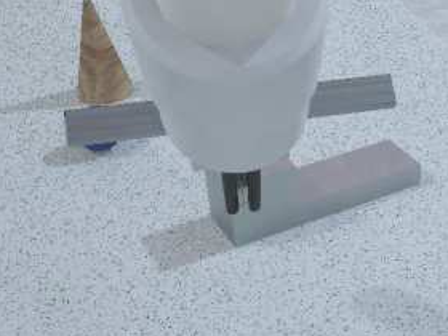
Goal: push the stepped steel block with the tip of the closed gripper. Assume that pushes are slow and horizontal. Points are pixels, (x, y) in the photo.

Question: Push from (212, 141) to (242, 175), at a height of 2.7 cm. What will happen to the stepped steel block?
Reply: It slides, and turns counterclockwise by about 25° (seen from above).
